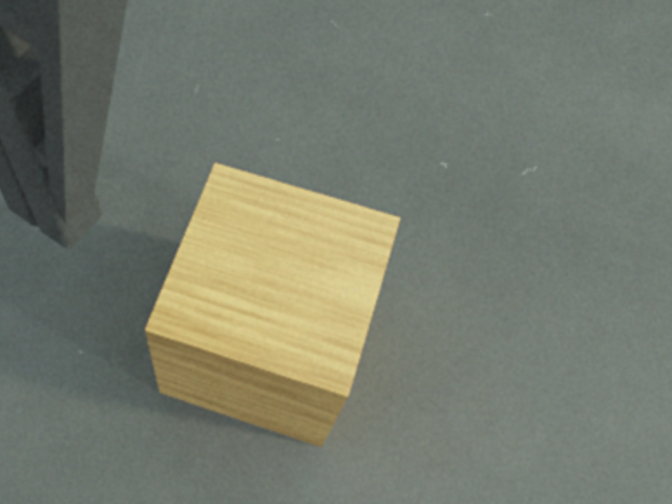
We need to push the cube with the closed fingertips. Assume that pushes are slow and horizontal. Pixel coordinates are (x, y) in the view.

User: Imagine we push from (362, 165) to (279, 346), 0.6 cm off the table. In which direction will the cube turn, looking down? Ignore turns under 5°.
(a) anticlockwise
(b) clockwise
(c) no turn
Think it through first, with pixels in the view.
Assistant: In the view, it goes mostly down.
The center of mass is at (270, 311). Projected to the push's height, it's at (267, 336).
The push's line passes right of the center of mass.
Pushing down, right of the center of mass, turns it clockwise.
Answer: b
